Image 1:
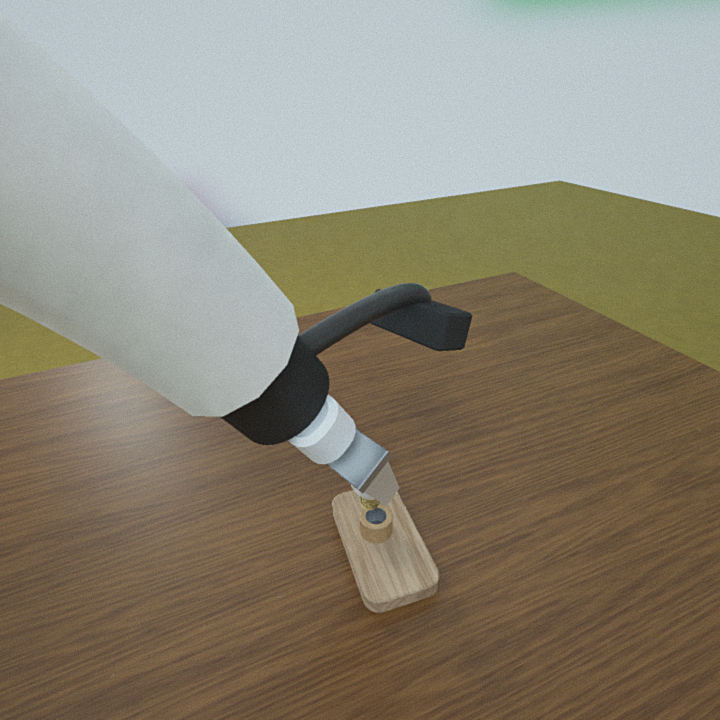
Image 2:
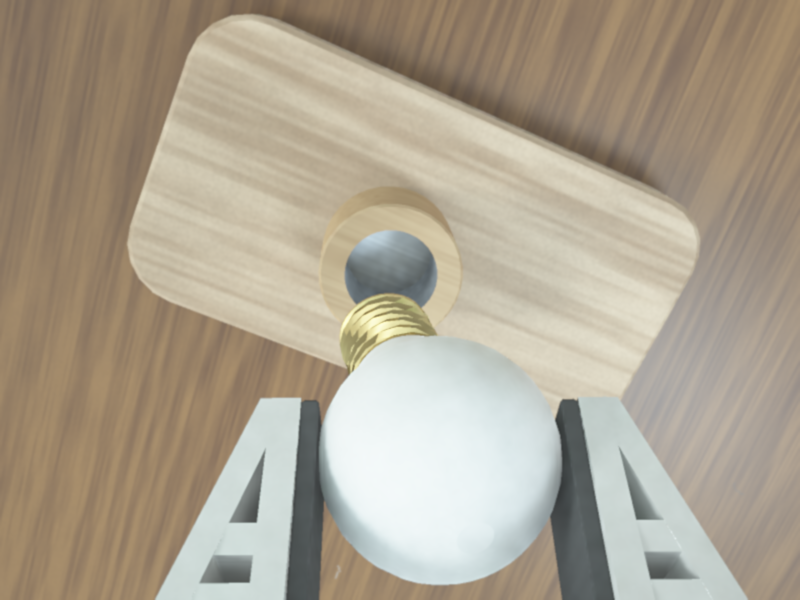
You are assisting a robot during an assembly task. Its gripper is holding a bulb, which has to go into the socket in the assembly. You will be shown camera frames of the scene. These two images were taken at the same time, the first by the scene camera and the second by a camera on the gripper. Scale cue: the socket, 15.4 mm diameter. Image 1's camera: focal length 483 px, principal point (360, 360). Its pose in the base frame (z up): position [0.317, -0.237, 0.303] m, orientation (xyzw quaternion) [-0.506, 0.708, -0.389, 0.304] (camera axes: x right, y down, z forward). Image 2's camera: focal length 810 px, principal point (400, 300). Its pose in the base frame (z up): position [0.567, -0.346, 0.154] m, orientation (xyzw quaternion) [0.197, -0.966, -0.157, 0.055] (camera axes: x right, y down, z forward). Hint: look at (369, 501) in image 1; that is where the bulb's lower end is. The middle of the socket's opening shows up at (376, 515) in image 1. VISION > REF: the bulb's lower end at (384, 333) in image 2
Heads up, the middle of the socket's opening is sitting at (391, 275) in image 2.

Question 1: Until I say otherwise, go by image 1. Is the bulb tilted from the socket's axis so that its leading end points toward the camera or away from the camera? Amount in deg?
away, 12.1°
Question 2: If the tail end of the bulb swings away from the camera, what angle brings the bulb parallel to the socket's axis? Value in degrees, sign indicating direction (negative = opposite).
12.1
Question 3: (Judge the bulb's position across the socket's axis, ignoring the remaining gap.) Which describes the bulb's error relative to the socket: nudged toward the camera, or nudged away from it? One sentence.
It's nudged toward the camera.
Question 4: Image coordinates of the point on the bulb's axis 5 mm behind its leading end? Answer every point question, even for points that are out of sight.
(369, 498)
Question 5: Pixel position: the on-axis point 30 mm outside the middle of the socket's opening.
(375, 485)
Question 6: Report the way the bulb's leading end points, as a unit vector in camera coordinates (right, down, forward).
[0.00, 0.73, 0.68]
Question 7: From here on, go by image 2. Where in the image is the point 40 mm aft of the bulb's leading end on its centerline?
(462, 509)
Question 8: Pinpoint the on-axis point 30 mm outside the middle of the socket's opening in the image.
(398, 344)
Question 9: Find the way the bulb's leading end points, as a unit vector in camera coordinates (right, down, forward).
[-0.22, -0.42, 0.88]
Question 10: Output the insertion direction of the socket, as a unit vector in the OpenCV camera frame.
[-0.04, -0.33, 0.94]
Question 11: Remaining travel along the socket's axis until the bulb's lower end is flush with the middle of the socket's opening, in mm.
16.0 mm
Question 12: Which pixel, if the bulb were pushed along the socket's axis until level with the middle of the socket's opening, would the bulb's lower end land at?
(381, 298)
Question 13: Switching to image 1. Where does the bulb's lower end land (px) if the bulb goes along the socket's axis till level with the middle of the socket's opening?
(370, 517)
